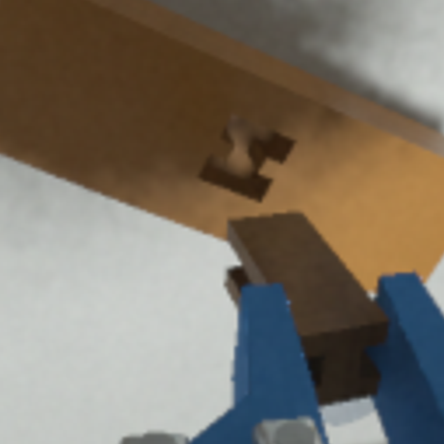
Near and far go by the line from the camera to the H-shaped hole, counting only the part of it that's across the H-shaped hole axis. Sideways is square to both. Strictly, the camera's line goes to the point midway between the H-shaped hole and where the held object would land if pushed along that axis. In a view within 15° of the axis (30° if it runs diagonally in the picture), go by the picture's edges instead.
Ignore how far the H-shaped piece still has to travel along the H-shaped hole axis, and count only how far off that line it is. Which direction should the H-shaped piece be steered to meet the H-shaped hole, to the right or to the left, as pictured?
It should be steered to the right.
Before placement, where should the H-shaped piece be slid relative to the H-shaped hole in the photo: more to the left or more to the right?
It should be slid more to the right.
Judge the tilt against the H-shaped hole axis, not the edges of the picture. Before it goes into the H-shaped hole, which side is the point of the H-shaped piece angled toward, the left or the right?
It's angled toward the left.
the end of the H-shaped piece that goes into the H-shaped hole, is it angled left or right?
left
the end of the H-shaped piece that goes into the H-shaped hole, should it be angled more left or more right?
right
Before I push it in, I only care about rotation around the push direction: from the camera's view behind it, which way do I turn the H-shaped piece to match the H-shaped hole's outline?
Clockwise
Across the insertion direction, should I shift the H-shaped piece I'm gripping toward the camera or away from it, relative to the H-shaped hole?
I should shift it toward the camera.
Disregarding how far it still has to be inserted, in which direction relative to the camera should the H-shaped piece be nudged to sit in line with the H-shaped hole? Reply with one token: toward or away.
toward
